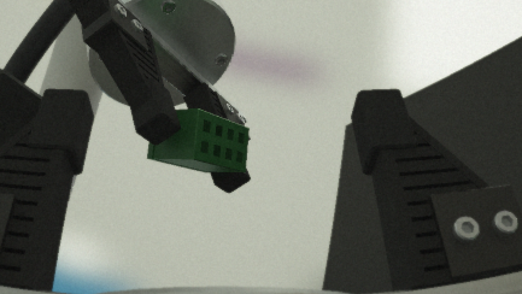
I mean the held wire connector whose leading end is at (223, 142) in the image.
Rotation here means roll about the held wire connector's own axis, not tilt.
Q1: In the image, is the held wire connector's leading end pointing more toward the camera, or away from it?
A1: toward
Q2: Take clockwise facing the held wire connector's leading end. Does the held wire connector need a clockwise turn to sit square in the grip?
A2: yes
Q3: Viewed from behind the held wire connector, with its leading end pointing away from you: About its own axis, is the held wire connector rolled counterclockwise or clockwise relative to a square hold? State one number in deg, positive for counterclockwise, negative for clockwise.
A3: -14
